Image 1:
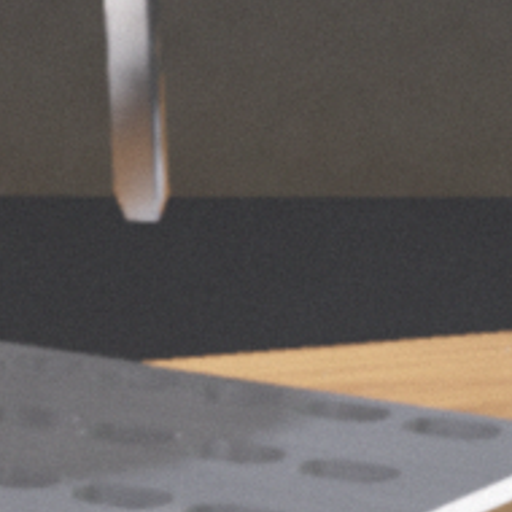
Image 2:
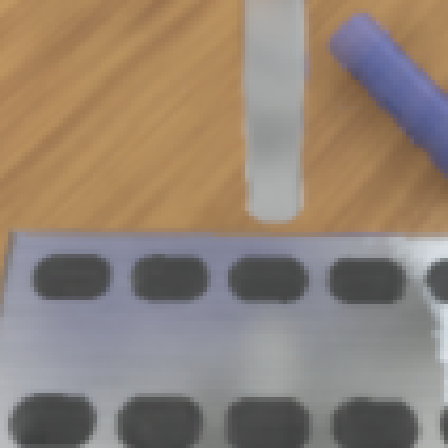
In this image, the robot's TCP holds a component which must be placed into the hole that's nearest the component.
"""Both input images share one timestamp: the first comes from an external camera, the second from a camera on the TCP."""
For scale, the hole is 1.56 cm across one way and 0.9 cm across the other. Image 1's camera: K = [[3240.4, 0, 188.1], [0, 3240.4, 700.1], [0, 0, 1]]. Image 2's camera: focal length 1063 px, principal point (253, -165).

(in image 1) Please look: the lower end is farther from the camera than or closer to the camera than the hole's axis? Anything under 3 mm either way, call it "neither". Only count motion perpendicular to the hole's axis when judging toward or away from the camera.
neither
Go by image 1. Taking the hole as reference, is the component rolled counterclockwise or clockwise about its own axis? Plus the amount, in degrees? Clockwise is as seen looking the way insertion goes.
0.0°
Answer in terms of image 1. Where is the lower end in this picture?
(142, 219)
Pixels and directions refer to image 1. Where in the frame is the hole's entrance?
(138, 379)
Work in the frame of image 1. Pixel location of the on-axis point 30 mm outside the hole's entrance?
(130, 182)
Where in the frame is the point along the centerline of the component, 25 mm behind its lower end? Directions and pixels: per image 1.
(134, 49)
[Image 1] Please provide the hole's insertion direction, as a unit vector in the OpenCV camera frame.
[0.04, 0.94, 0.34]
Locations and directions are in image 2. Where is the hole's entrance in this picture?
(268, 279)
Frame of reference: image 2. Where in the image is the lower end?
(274, 217)
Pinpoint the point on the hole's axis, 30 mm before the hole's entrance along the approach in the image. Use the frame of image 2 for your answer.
(268, 209)
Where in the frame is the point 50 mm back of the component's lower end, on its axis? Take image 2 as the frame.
(273, 63)
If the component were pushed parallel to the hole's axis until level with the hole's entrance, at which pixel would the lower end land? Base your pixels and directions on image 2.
(273, 272)
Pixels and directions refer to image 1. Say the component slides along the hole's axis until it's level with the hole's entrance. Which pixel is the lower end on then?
(149, 378)
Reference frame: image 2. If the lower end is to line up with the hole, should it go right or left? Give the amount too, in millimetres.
Left, 1 mm
